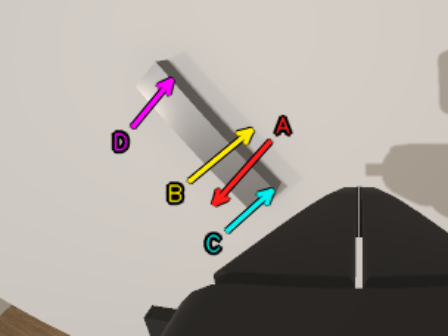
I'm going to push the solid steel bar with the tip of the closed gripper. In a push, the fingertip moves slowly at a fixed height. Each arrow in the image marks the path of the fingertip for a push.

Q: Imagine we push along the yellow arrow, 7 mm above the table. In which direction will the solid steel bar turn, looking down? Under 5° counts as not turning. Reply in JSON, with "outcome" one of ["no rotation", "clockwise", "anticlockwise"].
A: {"outcome": "anticlockwise"}
